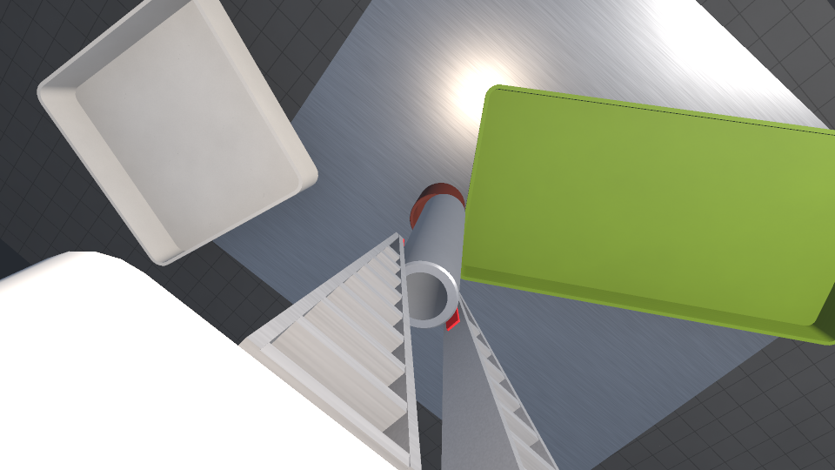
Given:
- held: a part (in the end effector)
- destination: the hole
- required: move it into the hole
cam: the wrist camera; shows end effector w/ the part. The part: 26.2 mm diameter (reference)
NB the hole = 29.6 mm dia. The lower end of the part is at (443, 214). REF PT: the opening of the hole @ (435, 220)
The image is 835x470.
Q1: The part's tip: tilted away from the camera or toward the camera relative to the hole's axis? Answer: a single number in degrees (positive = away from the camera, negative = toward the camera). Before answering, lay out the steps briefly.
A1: If it were straight, the part would be seen about 16° from end-on
It's seen about 15° from end-on
Its rear end leans 16 - 15 = 1° toward the camera, so its tip points away from the camera
Answer: 1
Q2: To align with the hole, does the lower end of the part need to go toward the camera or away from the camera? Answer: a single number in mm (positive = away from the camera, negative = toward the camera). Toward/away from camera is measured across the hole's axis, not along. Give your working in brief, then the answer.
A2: Tip at (443, 214), hole at (435, 220)
Gap along the axis ≈ 6.9 mm
Pushed straight in, it lands at (444, 212)
Its miss has a component of 10.5 px toward the camera
Scale that way ≈ 1.52 px/mm
Offset = 10.5 / 1.52 = 6.9 mm
Answer: 6.9
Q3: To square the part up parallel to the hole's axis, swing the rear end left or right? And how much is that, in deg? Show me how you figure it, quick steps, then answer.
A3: Tip at (443, 214)
50 mm back along its center line: (437, 239)
If it were straight, that would be at (435, 240)
The difference has a component of 1.1 px right
At about 1.99 px/mm, that's 1.1 / 1.99 = 0.6 mm
Its rear end leans asin(0.6 / 50) = 1° that way, so its tip points left
Answer: left, 1°
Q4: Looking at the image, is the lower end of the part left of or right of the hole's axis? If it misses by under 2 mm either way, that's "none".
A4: right
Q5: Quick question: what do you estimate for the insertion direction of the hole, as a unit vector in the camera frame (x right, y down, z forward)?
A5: [0.14, -0.31, 0.94]
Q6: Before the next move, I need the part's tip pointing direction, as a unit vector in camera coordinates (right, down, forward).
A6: [0.13, -0.29, 0.95]
